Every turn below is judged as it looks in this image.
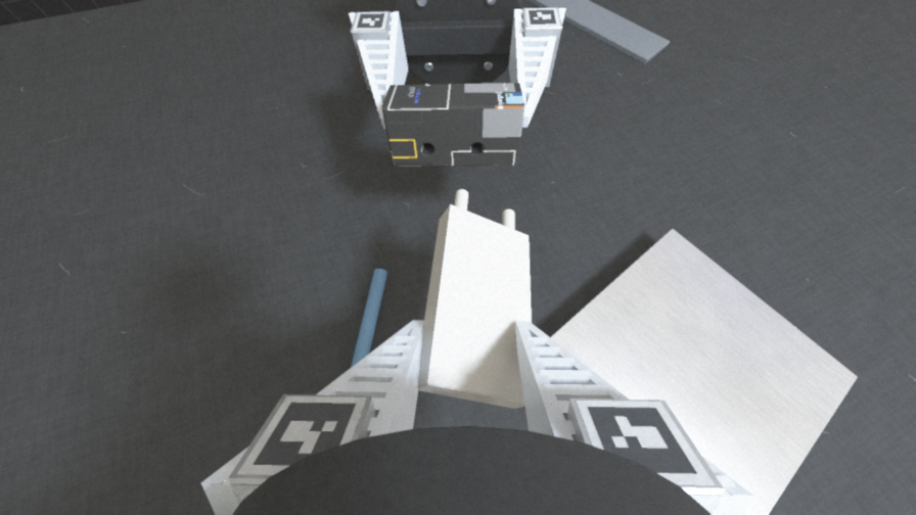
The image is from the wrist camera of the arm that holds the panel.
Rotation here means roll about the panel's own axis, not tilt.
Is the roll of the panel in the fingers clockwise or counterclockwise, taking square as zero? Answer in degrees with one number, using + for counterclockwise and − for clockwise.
-28
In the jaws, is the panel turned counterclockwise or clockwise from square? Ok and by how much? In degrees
Clockwise, 28°
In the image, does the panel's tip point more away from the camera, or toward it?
Away
